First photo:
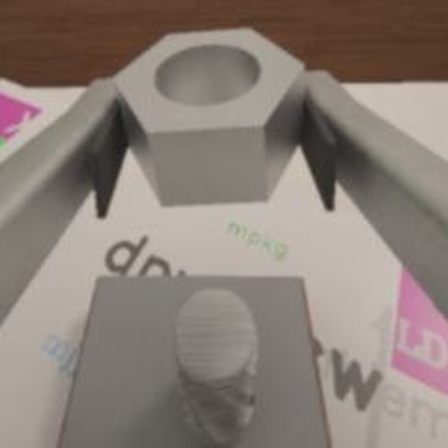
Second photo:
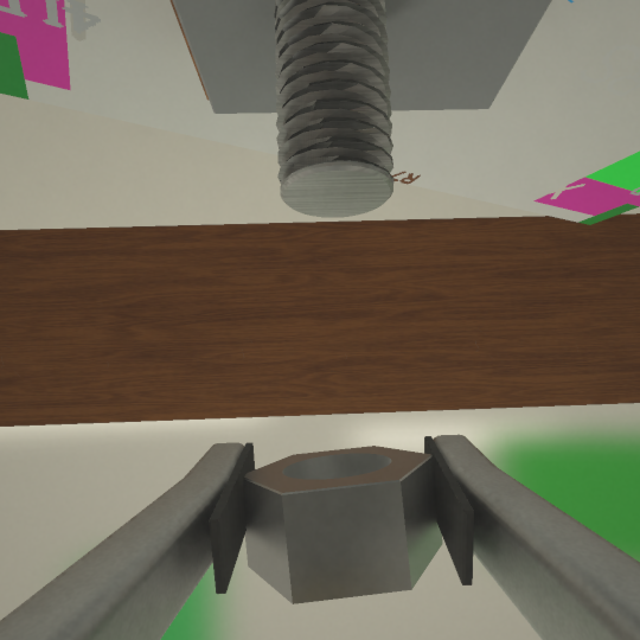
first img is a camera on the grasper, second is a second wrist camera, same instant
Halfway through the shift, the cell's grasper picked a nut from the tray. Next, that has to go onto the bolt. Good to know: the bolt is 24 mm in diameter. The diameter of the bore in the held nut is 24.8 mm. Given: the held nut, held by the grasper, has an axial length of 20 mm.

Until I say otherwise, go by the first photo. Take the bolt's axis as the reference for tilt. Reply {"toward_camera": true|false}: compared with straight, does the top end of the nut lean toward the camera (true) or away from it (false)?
{"toward_camera": false}

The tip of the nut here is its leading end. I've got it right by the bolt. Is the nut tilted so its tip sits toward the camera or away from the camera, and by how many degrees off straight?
Tip toward the camera, 4°

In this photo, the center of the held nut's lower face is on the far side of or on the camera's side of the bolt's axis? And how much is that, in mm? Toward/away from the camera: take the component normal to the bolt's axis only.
16 mm to the far side

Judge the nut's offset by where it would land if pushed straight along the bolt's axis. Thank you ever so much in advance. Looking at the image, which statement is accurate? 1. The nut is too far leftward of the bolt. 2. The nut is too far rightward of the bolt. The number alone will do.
2

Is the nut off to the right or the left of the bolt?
It's off to the right.

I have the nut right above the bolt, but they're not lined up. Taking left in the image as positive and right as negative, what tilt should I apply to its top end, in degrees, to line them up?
-4°

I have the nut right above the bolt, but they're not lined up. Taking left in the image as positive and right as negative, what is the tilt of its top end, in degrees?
4°

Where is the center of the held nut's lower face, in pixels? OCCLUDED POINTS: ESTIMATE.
(215, 140)

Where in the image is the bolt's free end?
(214, 329)

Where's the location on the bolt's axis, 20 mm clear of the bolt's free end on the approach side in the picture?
(212, 289)

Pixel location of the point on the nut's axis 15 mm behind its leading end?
(209, 91)

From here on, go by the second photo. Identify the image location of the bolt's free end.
(336, 196)

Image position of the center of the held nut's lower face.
(336, 464)

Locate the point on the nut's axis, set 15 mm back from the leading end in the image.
(343, 531)

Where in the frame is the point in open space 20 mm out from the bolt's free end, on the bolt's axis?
(340, 293)

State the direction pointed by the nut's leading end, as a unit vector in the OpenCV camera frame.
[-0.10, -0.99, 0.02]

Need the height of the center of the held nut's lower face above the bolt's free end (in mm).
56

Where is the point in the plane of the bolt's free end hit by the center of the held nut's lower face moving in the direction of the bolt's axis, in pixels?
(328, 226)

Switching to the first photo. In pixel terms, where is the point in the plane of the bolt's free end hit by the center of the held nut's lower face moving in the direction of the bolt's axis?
(219, 270)

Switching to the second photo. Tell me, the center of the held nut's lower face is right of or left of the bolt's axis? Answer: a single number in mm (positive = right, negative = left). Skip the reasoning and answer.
-2

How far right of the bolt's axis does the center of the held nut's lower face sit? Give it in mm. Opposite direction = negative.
-2
